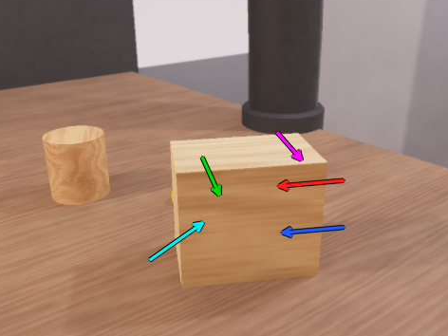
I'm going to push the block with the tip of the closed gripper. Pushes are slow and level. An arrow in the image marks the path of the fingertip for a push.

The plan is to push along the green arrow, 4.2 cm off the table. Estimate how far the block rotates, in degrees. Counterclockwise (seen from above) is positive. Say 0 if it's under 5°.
37
